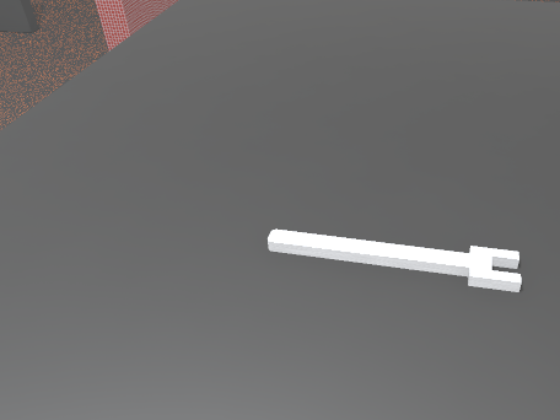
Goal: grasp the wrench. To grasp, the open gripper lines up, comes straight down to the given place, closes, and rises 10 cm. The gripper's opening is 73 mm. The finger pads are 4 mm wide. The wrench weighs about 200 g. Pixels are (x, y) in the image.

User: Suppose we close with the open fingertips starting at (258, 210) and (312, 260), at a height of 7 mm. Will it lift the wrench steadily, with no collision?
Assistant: No.
